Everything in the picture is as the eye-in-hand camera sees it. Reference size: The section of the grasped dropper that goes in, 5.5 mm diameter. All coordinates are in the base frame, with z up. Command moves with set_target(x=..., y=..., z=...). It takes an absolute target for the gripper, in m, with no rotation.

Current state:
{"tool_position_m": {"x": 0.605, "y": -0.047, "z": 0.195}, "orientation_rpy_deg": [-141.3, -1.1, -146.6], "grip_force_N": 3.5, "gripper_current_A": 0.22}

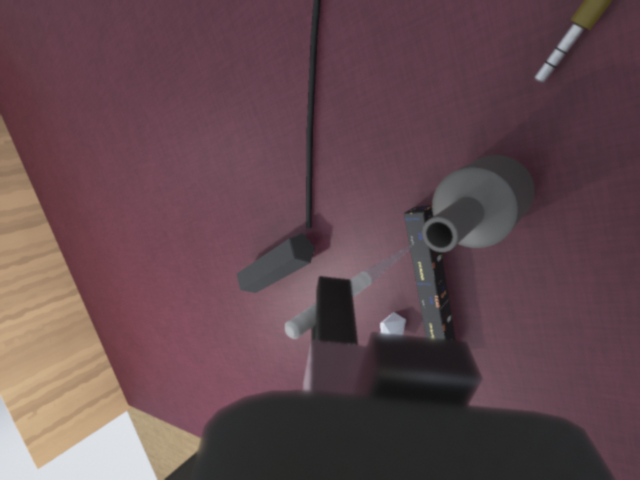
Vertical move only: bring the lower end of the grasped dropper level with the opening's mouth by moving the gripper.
set_target(x=0.605, y=-0.047, z=0.174)
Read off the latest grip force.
3.5 N
